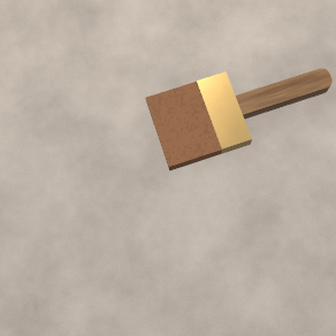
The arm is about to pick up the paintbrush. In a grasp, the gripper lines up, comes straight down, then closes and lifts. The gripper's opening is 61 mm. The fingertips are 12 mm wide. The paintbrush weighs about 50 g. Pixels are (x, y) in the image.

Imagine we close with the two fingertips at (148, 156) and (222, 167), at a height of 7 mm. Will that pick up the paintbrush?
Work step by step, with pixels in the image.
Way in: clear.
The fingers overlap it by 5 mm from their tips.
They meet a corner or a slope.
That's too steep for friction to hold.
Answer: No
